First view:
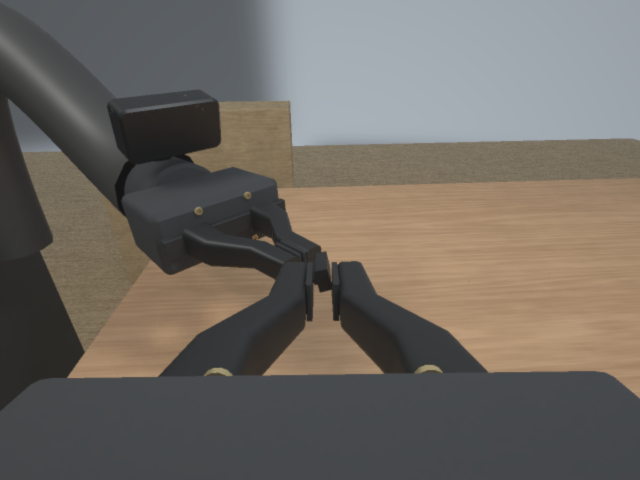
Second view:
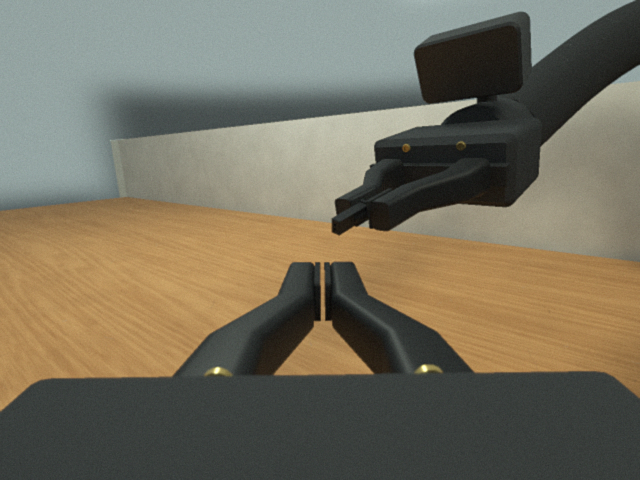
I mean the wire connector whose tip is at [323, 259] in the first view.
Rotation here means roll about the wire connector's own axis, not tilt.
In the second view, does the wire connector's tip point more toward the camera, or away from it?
Toward

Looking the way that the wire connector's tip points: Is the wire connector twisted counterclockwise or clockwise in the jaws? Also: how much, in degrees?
14° counterclockwise

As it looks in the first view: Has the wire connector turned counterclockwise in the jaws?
Yes
